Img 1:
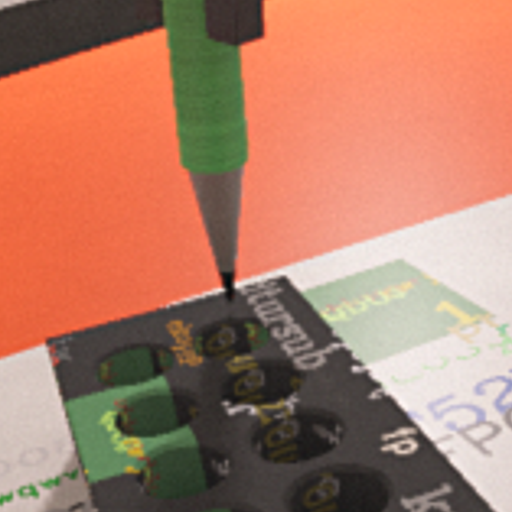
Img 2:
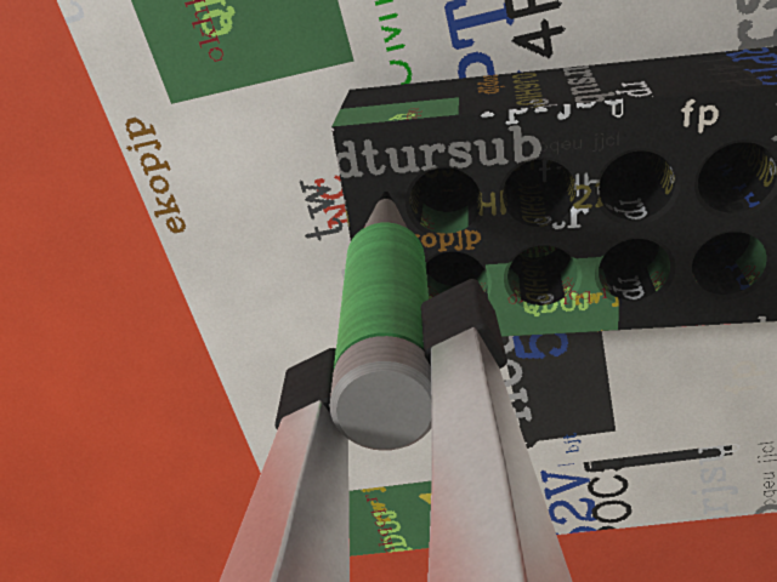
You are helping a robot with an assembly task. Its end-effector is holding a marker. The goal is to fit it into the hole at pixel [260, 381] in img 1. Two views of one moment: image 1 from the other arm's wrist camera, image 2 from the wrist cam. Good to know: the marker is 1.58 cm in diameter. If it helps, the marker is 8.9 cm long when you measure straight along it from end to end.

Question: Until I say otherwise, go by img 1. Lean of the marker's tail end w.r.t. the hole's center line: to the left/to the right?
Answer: Right

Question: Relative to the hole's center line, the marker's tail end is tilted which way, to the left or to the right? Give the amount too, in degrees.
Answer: Right, 3 degrees

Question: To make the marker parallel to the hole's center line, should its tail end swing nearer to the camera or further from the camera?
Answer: Further

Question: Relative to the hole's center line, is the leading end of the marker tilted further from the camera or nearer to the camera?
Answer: Further

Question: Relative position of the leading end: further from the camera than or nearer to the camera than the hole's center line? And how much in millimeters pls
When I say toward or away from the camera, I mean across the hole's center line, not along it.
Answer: Further, 37 mm

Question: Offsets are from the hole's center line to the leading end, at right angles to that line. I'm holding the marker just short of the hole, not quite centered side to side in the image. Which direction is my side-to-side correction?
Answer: Rightward.

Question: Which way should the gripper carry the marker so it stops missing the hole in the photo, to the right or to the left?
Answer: It should carry it to the right.

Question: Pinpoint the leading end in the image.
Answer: x=230, y=301

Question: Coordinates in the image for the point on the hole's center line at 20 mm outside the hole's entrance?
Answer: x=245, y=296

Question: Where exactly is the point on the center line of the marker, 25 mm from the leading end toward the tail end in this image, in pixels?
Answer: x=220, y=207

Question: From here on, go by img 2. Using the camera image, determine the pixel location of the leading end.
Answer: x=386, y=194

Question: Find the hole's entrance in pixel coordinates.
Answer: x=539, y=195

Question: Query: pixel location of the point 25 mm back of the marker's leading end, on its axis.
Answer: x=385, y=235

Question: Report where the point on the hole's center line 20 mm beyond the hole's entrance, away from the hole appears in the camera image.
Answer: x=546, y=231

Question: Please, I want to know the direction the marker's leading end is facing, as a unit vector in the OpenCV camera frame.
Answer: [0.00, -0.46, 0.89]

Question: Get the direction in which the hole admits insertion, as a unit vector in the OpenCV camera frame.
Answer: [0.09, -0.50, 0.86]

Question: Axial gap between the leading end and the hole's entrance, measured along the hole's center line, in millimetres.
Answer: 2 mm

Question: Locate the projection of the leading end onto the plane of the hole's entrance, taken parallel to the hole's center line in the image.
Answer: x=386, y=191

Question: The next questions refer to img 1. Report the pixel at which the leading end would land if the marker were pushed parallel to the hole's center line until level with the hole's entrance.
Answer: x=231, y=308

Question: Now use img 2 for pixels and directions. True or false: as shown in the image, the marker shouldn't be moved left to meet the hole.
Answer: True

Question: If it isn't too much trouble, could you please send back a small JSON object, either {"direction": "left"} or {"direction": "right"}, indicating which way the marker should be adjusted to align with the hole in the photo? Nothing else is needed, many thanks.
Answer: {"direction": "right"}
